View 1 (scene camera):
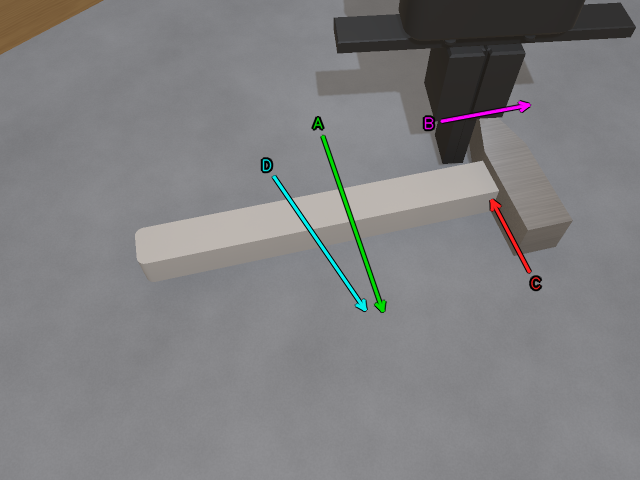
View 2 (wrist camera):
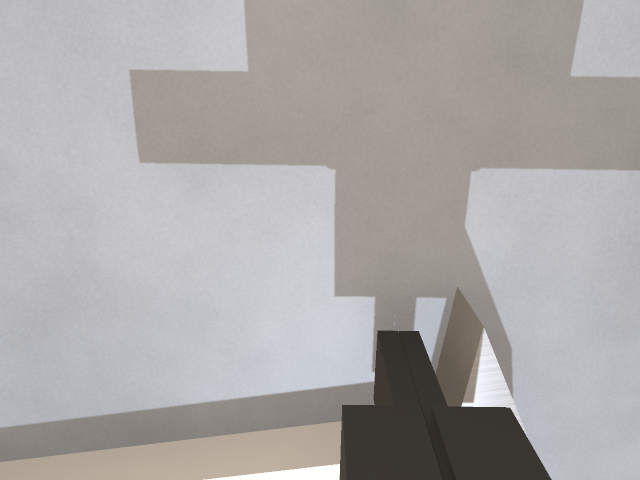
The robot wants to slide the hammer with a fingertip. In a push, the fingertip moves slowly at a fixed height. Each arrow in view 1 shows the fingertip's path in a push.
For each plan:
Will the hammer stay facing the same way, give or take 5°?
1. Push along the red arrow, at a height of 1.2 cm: Yes
